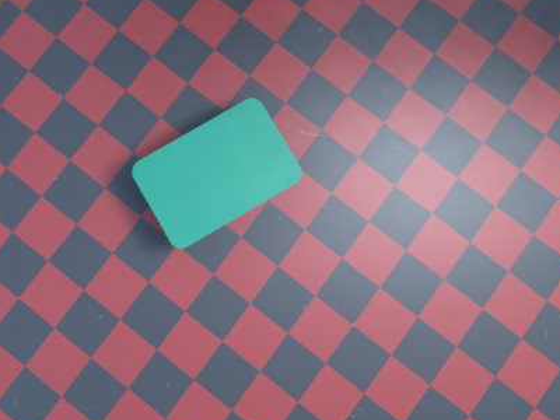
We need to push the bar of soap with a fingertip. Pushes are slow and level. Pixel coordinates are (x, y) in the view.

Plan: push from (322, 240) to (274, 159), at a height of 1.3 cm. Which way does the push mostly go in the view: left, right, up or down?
up

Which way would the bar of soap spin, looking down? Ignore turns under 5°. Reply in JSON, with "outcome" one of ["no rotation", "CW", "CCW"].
{"outcome": "CCW"}
